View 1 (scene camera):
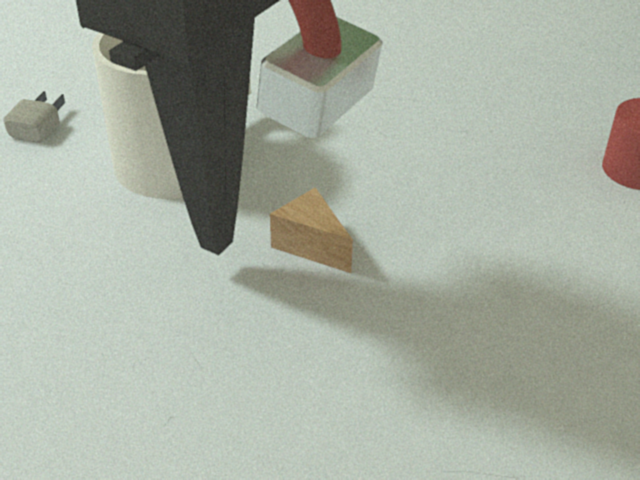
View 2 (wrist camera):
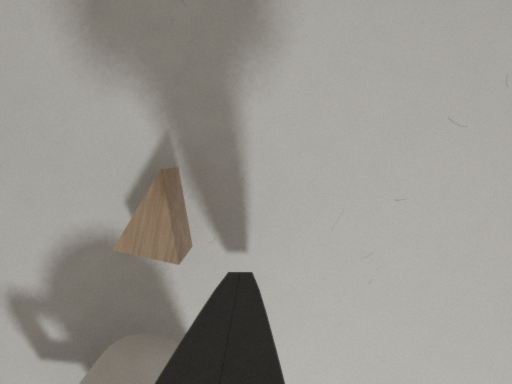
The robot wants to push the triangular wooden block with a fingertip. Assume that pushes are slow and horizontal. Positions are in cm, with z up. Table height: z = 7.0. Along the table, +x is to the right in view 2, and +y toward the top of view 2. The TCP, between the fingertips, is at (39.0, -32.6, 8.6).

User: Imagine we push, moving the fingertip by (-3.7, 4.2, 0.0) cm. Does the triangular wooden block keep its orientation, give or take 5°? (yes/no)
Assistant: no

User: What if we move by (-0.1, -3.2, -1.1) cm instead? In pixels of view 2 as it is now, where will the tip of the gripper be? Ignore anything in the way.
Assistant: (241, 321)

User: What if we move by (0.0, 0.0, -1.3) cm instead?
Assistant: (242, 268)
